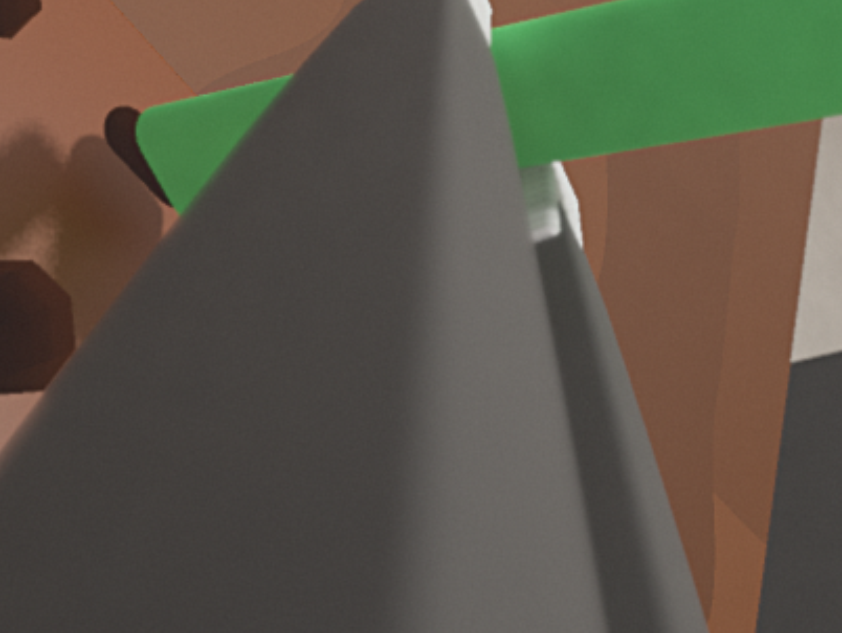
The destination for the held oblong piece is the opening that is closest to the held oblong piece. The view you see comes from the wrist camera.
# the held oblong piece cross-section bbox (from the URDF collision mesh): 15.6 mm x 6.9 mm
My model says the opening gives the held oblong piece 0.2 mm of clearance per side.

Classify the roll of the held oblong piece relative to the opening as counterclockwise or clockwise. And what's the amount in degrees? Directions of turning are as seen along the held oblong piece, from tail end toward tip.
clockwise, 7°

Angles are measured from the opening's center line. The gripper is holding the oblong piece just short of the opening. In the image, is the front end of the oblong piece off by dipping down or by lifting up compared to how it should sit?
up

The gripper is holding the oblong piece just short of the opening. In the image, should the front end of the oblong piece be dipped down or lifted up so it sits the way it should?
down

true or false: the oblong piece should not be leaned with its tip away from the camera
false

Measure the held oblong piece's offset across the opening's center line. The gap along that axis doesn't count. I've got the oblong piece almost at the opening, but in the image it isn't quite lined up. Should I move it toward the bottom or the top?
top

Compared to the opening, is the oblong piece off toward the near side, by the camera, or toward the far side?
Toward the near side, 5.0 mm.

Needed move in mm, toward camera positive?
-5.0 mm

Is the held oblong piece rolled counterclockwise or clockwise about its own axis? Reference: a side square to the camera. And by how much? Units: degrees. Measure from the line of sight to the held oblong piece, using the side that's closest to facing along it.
counterclockwise, 25°

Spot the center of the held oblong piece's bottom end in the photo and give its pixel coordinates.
[174, 164]

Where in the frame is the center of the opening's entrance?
[151, 157]

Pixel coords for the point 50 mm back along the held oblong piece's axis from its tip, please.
[524, 96]

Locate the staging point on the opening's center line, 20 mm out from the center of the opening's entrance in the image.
[249, 108]

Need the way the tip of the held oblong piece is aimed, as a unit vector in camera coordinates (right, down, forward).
[-0.84, 0.18, 0.51]

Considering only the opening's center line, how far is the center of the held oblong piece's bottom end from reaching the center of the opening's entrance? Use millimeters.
9.3 mm

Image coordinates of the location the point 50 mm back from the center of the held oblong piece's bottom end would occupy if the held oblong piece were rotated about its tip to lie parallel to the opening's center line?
[473, 21]

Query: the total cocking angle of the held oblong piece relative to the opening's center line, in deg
11°
